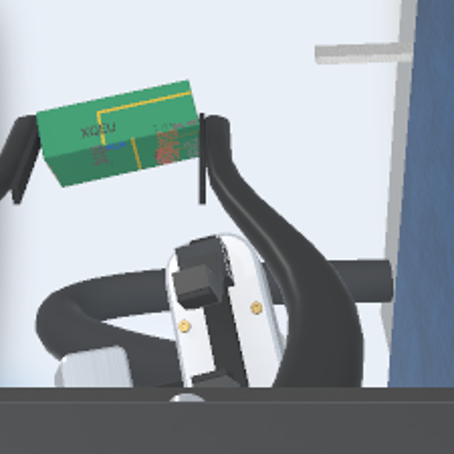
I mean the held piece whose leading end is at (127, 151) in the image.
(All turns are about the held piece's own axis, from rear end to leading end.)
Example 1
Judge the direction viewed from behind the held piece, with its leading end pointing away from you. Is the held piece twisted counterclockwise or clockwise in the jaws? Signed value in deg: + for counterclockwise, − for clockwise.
13

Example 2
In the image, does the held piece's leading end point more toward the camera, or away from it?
away

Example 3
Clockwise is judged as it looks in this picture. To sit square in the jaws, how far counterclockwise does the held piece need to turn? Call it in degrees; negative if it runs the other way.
-13
